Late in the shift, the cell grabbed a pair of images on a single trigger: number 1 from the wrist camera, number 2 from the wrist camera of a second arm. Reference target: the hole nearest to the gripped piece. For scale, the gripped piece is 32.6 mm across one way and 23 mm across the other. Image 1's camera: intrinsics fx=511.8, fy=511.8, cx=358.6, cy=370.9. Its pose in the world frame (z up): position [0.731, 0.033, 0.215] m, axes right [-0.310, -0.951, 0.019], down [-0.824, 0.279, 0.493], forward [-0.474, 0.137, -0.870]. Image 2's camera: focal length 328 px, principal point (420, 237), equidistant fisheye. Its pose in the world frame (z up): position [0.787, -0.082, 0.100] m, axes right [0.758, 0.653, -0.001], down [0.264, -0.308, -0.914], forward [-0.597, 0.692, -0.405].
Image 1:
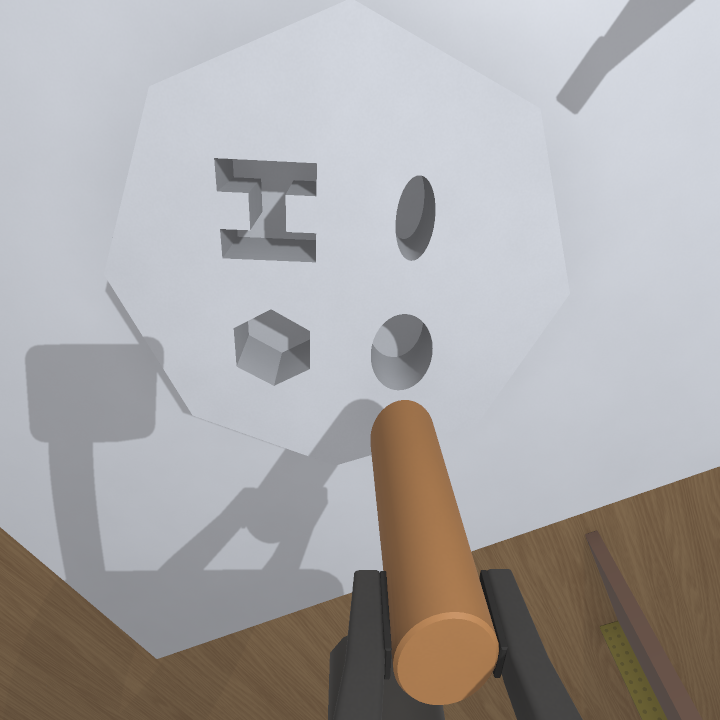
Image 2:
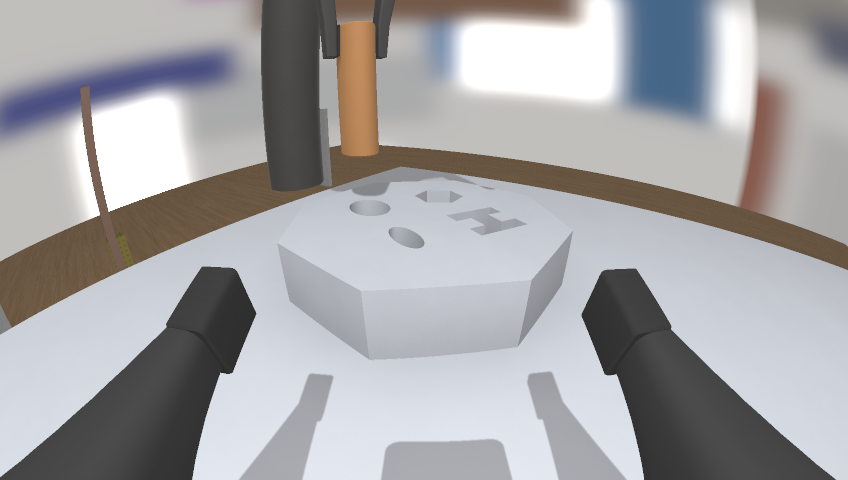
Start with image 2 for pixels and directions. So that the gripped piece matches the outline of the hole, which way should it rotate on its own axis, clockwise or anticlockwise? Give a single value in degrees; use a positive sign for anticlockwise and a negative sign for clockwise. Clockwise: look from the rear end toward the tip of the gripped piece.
-3
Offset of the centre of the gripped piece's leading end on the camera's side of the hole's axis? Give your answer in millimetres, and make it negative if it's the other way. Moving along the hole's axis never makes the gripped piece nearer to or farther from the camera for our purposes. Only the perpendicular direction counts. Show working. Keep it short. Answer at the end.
Image 2: tip at (360, 153), hole at (369, 207)
Image 1: tip at (402, 437), hole at (401, 353)
Let g be the gap along the axis, d the offset away from image 2's camera, and s the offset to the right in image 2
s ≈ -4.2 mm
In image 2 it looks 35.6 mm out along the axis: 0.95 g + 0.31 d = 35.6
In image 1 it looks 29.3 mm out along the axis: 0.47 g + 0.74 d - 0.48 s = 29.3
Solving: g = 32.1 mm, d = 16.5 mm
=> -16.5
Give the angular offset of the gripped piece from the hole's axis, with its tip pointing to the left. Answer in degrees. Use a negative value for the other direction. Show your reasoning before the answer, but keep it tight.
Tip at (360, 153)
50 mm back along its center line: (356, 76)
If it were straight, that would be at (357, 76)
The difference has a component of 1.2 px to the left
At about 1.6 px/mm, that's 1.2 / 1.6 = 0.7 mm
Its rear end leans asin(0.7 / 50) = 1° that way, so its tip points to the right
=> -1
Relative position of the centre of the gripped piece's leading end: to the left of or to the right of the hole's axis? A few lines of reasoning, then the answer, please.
Tip at (360, 153), hole at (369, 207)
Gap along the axis ≈ 32.0 mm
Pushed straight in, it lands at (362, 200)
Its miss has a component of 6.4 px to the left
Scale that way ≈ 1.53 px/mm
Offset = 6.4 / 1.53 = 4.2 mm
=> left
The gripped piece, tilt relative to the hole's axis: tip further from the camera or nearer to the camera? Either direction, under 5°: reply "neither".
neither
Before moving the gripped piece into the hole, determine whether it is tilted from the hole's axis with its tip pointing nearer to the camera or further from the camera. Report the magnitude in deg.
further, 1°
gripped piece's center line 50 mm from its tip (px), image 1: (423, 545)
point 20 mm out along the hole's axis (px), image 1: (406, 379)
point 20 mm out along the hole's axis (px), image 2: (367, 176)
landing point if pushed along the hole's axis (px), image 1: (394, 390)
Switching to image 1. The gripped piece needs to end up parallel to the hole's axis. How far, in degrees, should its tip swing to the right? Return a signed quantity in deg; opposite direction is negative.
1
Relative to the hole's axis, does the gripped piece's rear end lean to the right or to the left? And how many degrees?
right, 1°
